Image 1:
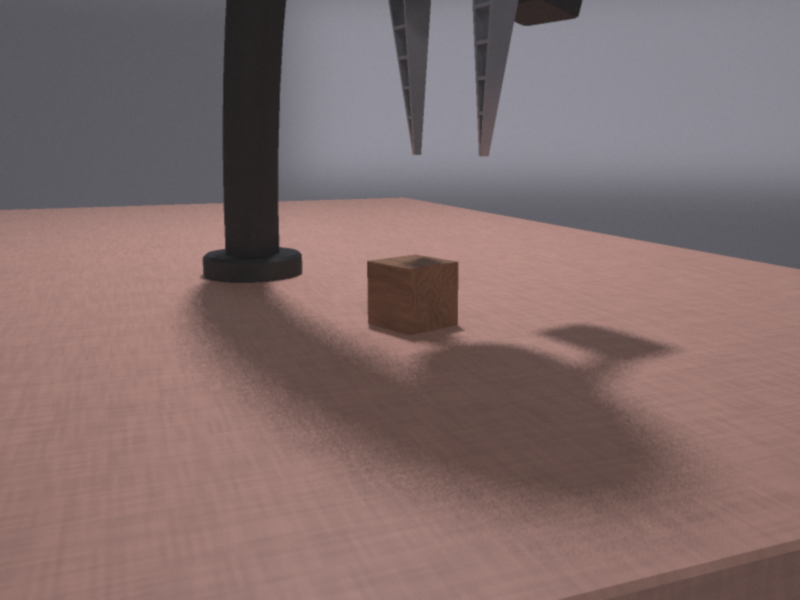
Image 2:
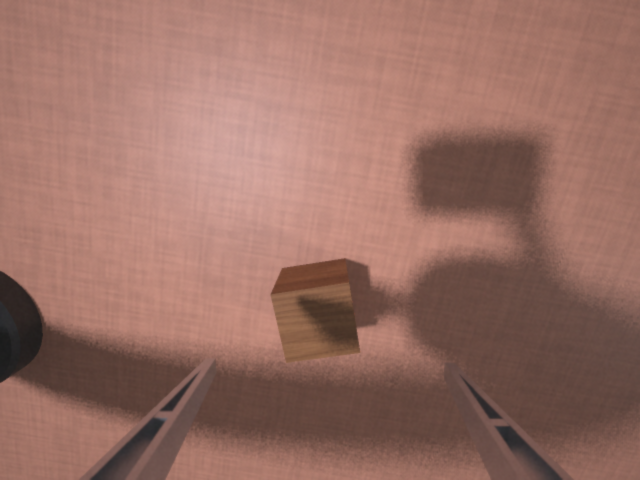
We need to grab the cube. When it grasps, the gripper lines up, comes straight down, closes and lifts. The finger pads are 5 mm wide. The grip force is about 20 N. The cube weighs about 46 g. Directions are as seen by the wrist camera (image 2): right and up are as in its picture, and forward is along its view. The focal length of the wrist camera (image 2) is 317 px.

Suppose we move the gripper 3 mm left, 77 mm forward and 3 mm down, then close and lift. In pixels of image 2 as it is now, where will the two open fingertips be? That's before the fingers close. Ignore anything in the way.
(256, 316) and (385, 318)

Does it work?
Yes.
